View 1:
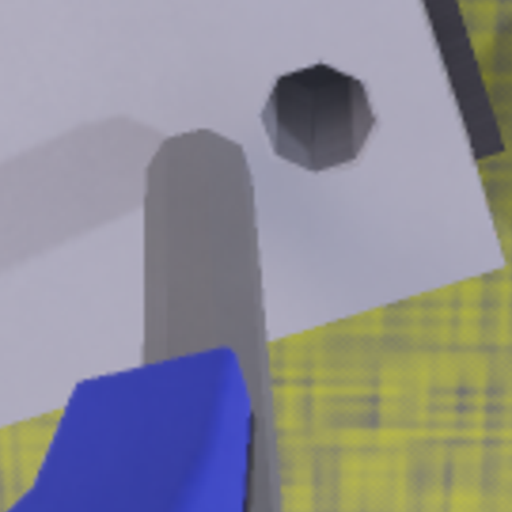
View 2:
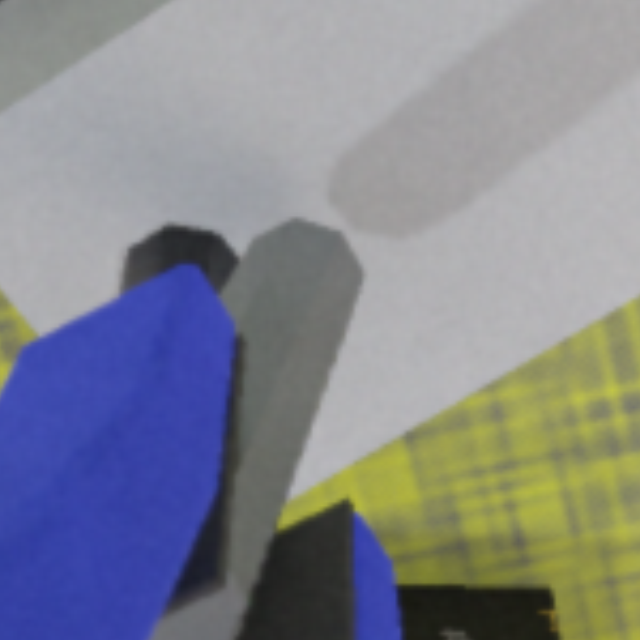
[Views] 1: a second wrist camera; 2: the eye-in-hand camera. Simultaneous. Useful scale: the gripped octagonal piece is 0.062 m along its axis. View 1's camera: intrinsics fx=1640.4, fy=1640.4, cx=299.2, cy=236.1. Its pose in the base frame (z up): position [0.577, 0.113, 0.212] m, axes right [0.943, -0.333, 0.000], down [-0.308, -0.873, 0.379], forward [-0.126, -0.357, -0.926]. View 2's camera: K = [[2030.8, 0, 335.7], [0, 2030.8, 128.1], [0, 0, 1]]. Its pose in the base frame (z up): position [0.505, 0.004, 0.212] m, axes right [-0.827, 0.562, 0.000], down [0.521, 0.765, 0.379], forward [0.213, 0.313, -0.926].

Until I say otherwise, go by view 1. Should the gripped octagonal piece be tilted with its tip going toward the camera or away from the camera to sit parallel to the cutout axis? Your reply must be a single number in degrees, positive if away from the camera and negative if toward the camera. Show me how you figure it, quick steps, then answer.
Tip at (199, 173)
20 mm back along its center line: (203, 290)
If it were straight, that would be at (186, 252)
The difference has a component of 38.7 px away from the camera
At about 10.48 px/mm, that's 38.7 / 10.48 = 3.7 mm
Its back end leans asin(3.7 / 20) = 11° that way, so its tip points toward the camera
So: 11
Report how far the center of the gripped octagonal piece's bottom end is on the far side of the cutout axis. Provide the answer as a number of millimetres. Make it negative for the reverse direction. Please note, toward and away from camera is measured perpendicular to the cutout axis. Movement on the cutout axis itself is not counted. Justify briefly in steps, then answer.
View 1: tip at (199, 173), cutout at (317, 120)
View 2: tip at (303, 277), cutout at (183, 286)
Let g be the gap along the axis, d the offset away from view 1's camera, and s the offset to the right in view 1
s ≈ -11.5 mm
In view 1 it looks 4.8 mm out along the axis: 0.31 g + 0.94 d + 0.1 s = 4.8
In view 2 it looks -2.2 mm out along the axis: 0.45 g - 0.84 d + 0.3 s = -2.2
Solving: g = 9.0 mm, d = 3.4 mm
So: 3.4
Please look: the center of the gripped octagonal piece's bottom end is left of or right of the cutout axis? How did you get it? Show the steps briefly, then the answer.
Tip at (199, 173), cutout at (317, 120)
Gap along the axis ≈ 9.1 mm
Pushed straight in, it lands at (204, 143)
Its miss has a component of 112.0 px left
Scale that way ≈ 9.71 px/mm
Offset = 112.0 / 9.71 = 11.5 mm
So: left
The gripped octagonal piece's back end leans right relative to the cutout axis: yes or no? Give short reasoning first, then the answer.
Tip at (199, 173)
20 mm back along its center line: (203, 290)
If it were straight, that would be at (186, 252)
The difference has a component of 19.7 px right
At about 11.45 px/mm, that's 19.7 / 11.45 = 1.7 mm
Its back end leans asin(1.7 / 20) = 5° that way, so its tip points left
So: yes
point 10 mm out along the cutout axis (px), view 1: (318, 152)
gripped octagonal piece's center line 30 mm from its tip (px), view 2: (244, 402)
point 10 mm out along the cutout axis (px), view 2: (175, 340)
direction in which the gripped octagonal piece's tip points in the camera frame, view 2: [0.12, -0.22, 0.97]
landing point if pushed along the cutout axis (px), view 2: (304, 230)
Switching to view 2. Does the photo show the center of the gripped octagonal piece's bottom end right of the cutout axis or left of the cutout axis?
right
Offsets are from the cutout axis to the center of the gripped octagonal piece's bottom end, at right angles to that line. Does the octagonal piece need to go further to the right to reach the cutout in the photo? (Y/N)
N
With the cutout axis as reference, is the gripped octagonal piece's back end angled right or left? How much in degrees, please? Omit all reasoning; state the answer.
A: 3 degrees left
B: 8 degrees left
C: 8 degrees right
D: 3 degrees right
B
